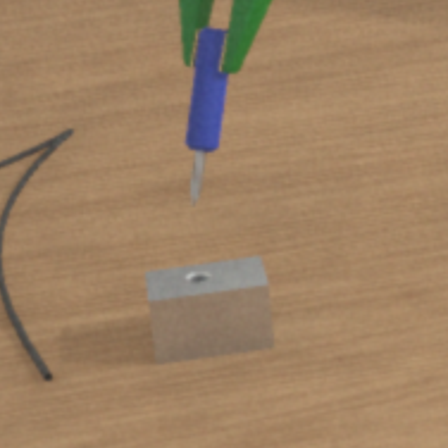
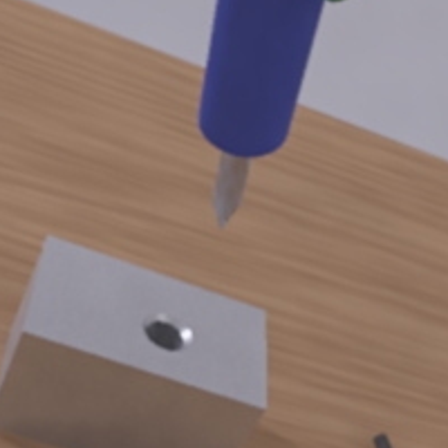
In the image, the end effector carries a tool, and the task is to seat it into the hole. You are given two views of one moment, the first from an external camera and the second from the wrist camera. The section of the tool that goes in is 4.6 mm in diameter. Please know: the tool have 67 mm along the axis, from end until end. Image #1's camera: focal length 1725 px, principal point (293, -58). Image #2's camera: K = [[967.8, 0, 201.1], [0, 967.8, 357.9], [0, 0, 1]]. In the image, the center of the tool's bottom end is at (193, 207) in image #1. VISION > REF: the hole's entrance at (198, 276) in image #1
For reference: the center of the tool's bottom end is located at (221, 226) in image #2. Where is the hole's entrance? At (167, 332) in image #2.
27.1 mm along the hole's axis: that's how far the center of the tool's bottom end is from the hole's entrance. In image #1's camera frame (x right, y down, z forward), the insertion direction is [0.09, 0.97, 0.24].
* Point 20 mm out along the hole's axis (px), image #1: (193, 227)
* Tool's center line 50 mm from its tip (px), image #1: (211, 74)
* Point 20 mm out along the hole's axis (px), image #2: (210, 251)
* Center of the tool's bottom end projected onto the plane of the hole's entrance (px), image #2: (160, 340)
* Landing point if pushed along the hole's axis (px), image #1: (200, 273)
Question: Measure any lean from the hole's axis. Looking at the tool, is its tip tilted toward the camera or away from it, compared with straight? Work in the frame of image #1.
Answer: toward
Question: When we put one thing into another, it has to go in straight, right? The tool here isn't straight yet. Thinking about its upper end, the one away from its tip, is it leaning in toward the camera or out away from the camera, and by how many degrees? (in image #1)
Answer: Out away from the camera, 16 degrees.
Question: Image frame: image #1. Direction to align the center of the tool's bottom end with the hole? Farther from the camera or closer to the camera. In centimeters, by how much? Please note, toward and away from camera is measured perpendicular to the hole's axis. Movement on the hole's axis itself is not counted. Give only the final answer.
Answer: Closer, 0.26 cm
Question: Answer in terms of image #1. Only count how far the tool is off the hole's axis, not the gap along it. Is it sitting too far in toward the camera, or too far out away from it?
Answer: Too far out away from it
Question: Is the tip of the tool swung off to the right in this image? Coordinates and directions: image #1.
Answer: No.
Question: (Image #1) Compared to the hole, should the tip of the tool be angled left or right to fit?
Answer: Right.
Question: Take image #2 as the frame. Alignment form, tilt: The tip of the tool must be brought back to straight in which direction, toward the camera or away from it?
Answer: The tip must be brought back 19° toward the camera.
